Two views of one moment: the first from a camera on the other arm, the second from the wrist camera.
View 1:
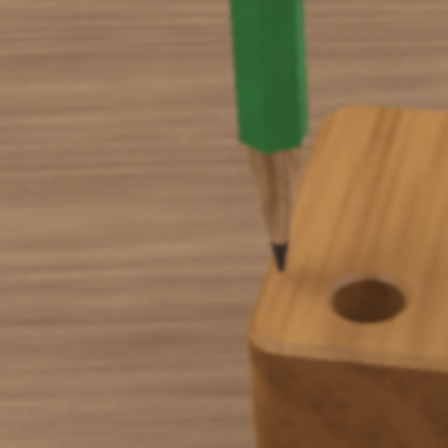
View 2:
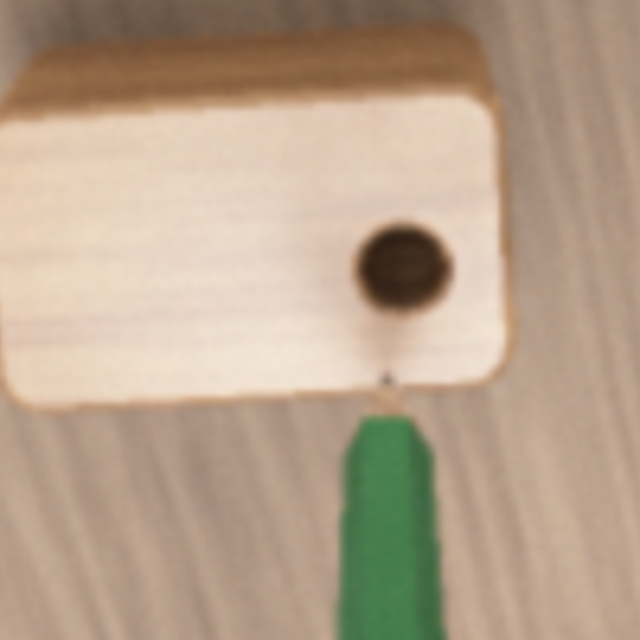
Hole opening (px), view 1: x=368, y=296
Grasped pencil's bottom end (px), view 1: x=281, y=270
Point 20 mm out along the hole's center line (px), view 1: x=366, y=176
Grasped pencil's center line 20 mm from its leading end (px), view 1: x=274, y=150
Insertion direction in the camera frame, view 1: [0.05, 0.76, 0.65]
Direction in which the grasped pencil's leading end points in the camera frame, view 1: [0.05, 0.76, 0.65]
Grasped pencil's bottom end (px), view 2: x=386, y=378
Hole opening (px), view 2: x=403, y=270
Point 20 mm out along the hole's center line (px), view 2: x=405, y=327
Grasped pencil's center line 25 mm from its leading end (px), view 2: x=388, y=462
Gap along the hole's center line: 1.1 mm
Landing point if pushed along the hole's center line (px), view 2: x=386, y=374
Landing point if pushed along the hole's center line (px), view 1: x=281, y=276
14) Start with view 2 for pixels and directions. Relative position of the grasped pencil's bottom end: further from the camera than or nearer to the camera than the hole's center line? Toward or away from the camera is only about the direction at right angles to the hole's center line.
Further
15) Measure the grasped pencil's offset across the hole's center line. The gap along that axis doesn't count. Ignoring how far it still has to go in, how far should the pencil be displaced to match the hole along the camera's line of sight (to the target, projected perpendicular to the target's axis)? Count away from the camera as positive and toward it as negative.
-13.0 mm
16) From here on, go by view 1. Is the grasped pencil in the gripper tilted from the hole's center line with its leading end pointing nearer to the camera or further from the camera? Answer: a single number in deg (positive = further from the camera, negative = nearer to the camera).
0
